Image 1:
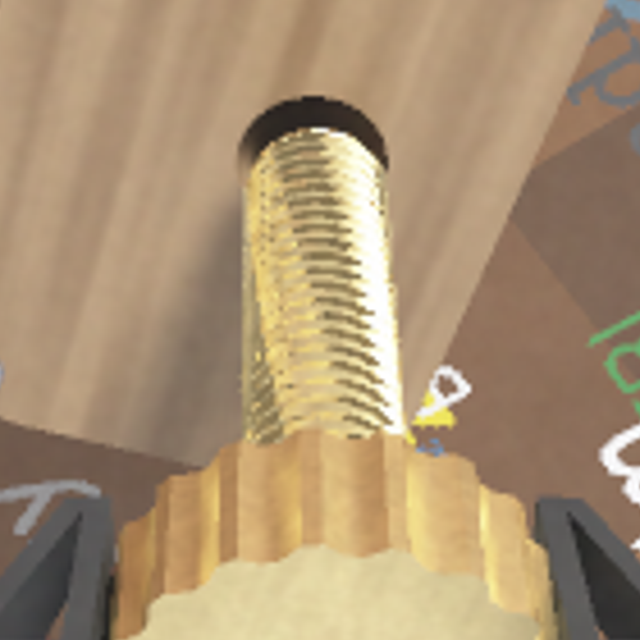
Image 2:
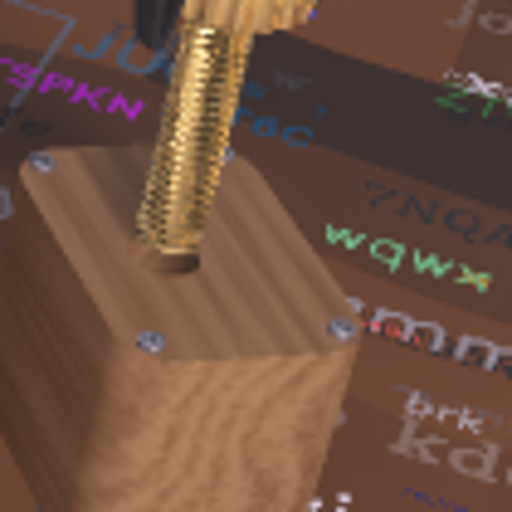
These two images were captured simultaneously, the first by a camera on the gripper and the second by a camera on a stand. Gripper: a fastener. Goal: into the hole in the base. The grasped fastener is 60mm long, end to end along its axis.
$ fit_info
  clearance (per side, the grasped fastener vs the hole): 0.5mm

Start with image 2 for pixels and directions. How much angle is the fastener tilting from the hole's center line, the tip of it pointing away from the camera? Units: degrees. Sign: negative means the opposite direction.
0

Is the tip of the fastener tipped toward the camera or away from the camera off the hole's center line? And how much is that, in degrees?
0°

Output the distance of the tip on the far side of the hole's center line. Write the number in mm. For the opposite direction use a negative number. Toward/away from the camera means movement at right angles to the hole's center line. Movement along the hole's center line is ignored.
-0.3
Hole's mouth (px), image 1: [311, 164]
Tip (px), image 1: [315, 187]
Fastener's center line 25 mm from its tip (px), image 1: [321, 370]
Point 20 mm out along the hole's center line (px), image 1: [315, 301]
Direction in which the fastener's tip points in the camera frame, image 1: [0.00, -0.69, 0.73]
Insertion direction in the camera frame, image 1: [0.00, -0.69, 0.72]
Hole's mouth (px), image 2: [163, 255]
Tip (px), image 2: [167, 237]
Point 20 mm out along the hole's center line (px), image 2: [187, 158]
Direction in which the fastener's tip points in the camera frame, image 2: [-0.12, 0.77, 0.63]
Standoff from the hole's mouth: 4.0 mm
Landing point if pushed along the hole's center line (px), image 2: [163, 256]
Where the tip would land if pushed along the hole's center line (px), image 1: [315, 162]
